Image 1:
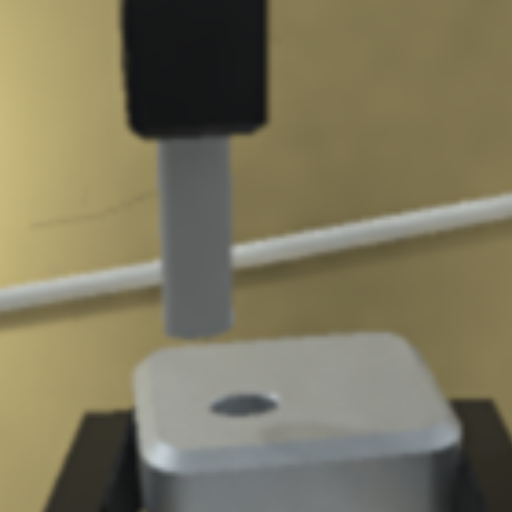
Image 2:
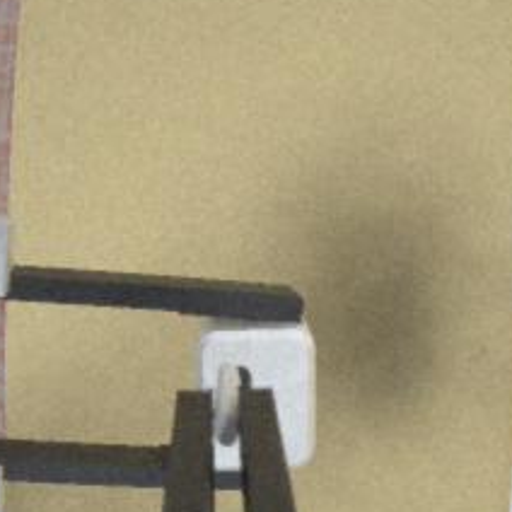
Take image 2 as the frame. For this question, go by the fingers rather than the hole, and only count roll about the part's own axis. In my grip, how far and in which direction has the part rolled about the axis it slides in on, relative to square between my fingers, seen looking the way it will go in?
8.2° counterclockwise
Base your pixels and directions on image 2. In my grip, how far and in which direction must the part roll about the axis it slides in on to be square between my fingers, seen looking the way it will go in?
8.2° clockwise
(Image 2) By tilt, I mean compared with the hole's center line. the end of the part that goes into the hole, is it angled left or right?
right
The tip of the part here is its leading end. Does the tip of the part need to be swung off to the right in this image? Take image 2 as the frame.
No.
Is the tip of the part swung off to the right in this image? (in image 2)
Yes.
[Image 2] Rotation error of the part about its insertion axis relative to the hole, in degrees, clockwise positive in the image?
-8.2
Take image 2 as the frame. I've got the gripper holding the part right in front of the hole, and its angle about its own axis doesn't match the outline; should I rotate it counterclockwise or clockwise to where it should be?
Rotate it 8.2° clockwise.
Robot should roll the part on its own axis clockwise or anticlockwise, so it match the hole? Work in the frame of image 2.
clockwise
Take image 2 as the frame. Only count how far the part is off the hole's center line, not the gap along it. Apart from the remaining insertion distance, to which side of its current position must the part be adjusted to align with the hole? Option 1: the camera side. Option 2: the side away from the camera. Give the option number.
2
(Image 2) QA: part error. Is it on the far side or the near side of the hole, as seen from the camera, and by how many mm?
Near side, 4.9 mm
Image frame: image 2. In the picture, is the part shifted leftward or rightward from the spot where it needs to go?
It's shifted leftward.
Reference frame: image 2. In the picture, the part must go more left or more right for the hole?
More right
